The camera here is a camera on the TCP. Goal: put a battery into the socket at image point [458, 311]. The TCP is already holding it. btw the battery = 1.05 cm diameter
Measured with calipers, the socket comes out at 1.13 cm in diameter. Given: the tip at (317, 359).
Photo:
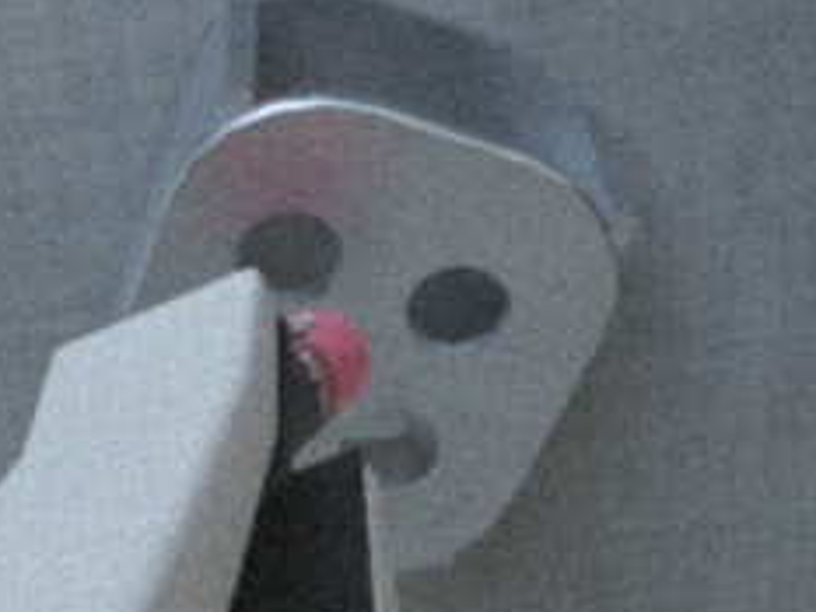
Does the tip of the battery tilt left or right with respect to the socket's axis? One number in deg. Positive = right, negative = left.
13
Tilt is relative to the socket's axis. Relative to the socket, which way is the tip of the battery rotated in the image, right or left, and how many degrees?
Right, 13 degrees
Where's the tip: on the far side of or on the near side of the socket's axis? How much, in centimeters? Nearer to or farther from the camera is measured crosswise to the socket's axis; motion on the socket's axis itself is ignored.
0.41 cm to the near side
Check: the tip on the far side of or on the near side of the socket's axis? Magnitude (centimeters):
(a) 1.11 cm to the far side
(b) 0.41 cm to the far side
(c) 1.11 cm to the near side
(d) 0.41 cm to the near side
d
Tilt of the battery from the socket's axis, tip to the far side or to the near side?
Far side
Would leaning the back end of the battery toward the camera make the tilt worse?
Yes
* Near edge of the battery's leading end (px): (316, 310)
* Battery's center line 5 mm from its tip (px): (305, 369)
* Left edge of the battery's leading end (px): (269, 363)
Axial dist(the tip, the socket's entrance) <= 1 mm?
No
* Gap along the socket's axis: 1.24 cm
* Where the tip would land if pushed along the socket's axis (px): (314, 295)
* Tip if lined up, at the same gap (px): (469, 376)
